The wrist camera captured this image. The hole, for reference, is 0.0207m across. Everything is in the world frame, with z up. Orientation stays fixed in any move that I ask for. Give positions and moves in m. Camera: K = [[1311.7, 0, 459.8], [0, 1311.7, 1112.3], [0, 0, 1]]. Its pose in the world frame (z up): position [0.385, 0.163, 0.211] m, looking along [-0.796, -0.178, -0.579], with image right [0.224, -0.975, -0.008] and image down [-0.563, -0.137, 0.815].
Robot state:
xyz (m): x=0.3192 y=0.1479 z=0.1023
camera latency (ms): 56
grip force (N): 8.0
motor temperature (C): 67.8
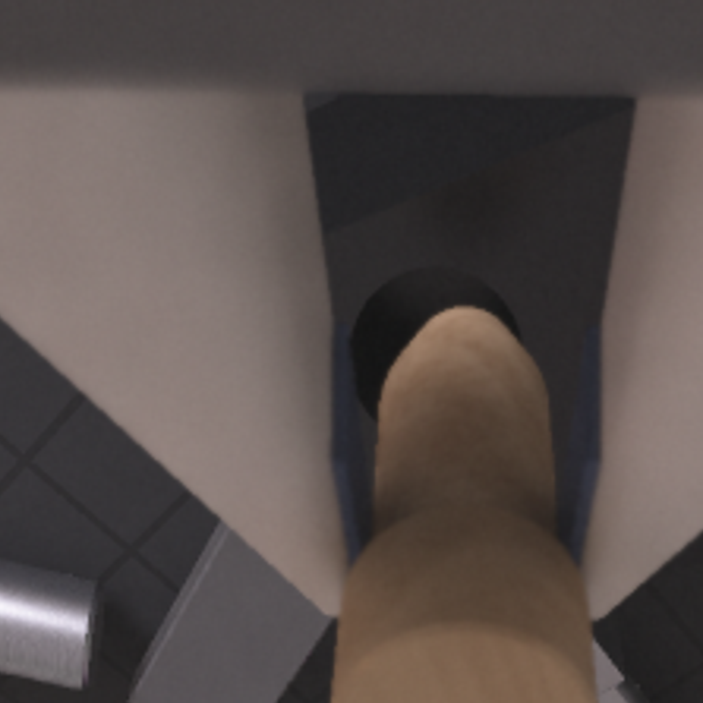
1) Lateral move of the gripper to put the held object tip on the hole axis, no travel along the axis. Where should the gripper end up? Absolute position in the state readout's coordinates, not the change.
x=0.3095 y=0.1492 z=0.1023

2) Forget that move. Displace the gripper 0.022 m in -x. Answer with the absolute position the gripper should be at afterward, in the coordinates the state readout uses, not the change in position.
x=0.2972 y=0.1479 z=0.1023

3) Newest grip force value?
8.0 N
